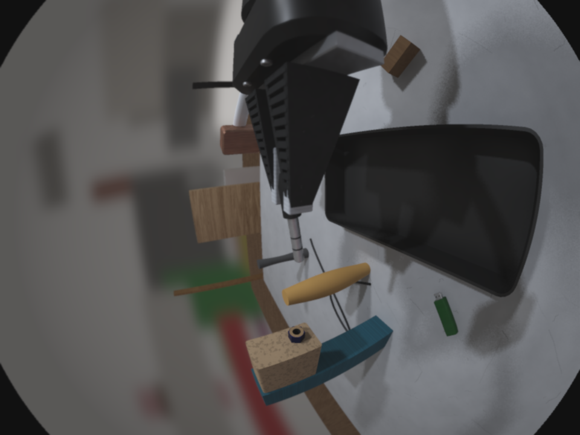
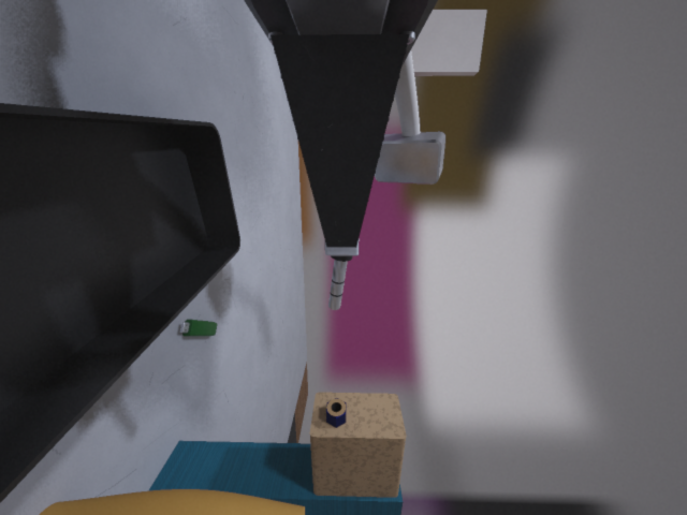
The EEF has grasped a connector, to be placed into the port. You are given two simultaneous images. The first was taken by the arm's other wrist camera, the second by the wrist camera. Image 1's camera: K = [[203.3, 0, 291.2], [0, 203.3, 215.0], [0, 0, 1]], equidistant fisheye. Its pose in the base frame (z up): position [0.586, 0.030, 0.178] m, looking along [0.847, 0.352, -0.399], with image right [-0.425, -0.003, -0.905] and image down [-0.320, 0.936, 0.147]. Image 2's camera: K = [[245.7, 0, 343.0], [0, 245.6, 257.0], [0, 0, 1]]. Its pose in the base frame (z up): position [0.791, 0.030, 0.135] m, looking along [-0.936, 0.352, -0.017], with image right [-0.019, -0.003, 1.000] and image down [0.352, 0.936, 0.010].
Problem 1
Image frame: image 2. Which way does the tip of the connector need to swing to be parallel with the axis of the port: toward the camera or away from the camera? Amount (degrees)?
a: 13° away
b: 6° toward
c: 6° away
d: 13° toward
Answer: b
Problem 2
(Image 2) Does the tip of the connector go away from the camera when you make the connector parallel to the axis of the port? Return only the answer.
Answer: No
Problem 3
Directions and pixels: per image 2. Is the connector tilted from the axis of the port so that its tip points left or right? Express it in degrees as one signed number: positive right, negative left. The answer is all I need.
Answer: -7
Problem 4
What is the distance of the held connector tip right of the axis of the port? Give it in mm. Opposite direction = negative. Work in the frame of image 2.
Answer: -0.7
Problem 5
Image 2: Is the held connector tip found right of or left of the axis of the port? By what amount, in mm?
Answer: Left, 0.7 mm
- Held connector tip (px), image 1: (299, 260)
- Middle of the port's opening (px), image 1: (296, 331)
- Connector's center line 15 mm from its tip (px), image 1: (296, 239)
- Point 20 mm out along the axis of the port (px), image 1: (297, 316)
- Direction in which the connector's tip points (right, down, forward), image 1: [0.15, 0.93, 0.33]
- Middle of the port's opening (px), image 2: (336, 407)
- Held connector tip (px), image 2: (334, 307)
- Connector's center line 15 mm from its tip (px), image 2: (337, 283)
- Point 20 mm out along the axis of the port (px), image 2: (336, 383)
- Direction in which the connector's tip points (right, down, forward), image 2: [-0.13, 0.89, 0.43]
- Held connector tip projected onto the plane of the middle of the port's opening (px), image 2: (335, 407)
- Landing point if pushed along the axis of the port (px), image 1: (297, 331)
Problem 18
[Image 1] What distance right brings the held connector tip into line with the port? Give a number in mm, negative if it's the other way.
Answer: -0.6
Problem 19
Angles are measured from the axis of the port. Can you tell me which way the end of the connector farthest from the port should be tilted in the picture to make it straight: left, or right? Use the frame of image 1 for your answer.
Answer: Right
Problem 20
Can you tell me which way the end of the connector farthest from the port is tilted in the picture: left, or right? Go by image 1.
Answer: Left
